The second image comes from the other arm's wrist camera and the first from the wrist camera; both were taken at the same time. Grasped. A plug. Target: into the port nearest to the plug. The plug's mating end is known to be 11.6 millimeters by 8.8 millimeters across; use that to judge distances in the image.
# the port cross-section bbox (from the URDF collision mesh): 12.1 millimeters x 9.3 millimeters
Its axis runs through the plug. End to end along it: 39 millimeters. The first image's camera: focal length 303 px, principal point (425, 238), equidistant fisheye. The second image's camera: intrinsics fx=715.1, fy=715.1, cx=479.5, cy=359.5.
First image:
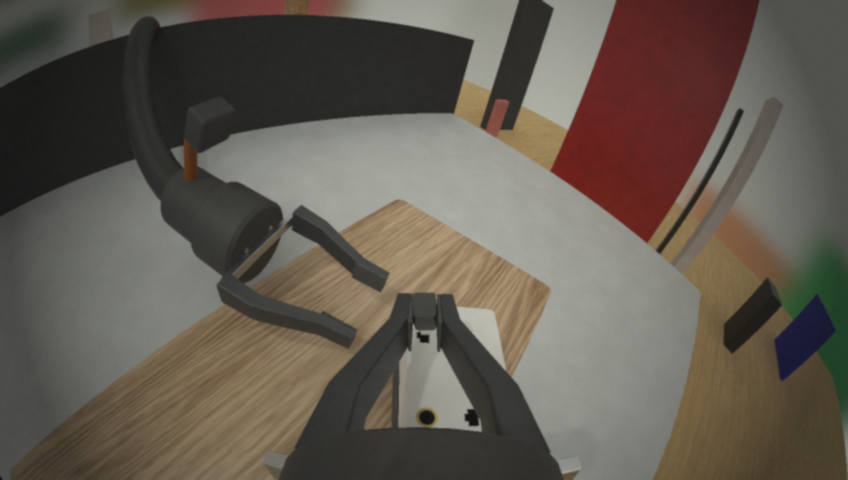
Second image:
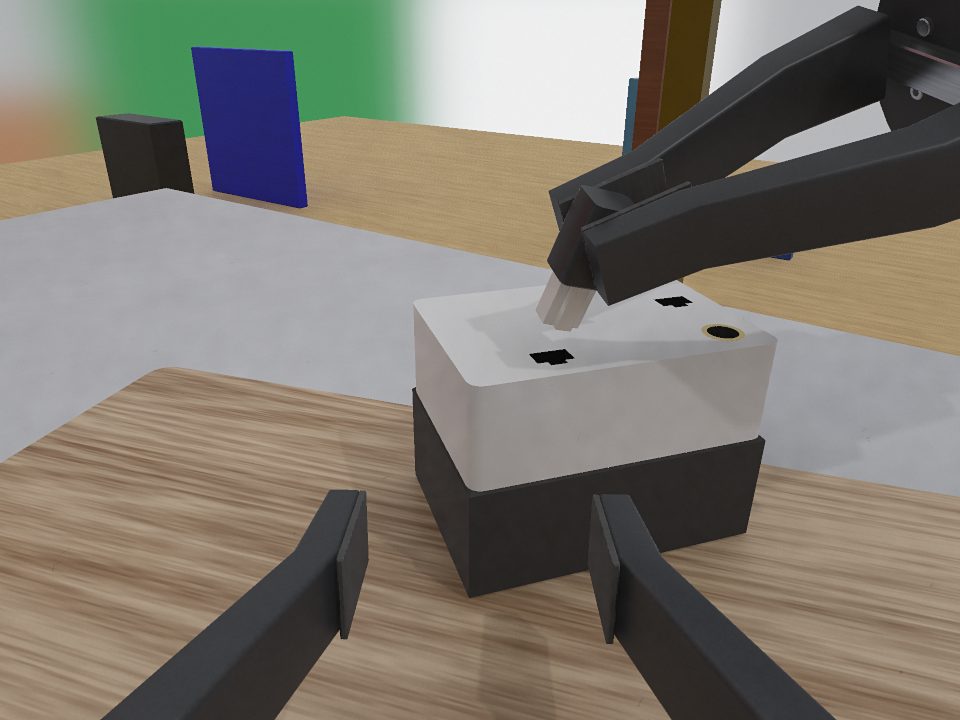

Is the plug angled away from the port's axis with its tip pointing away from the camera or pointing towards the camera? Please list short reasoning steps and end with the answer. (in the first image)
Tip at (426, 326)
30 mm back along its center line: (424, 310)
If it were straight, that would be at (436, 299)
The difference has a component of 12.4 px towards the camera
At about 1.29 px/mm, that's 12.4 / 1.29 = 9.6 mm
Its back end leans asin(9.6 / 30) = 19° that way, so its tip points away from the camera
Final answer: Away
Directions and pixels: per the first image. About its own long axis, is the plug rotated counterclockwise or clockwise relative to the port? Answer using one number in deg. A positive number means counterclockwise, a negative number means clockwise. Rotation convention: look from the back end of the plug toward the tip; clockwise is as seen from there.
-1
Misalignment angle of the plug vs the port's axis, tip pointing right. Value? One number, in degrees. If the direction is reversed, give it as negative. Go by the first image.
8
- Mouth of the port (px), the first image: (424, 335)
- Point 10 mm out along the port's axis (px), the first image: (427, 328)
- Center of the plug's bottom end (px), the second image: (556, 320)
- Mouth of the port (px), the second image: (551, 356)
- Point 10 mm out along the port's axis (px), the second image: (553, 325)
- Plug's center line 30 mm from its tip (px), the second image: (598, 229)
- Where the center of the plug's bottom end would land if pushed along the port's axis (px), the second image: (553, 358)
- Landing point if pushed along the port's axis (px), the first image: (422, 335)
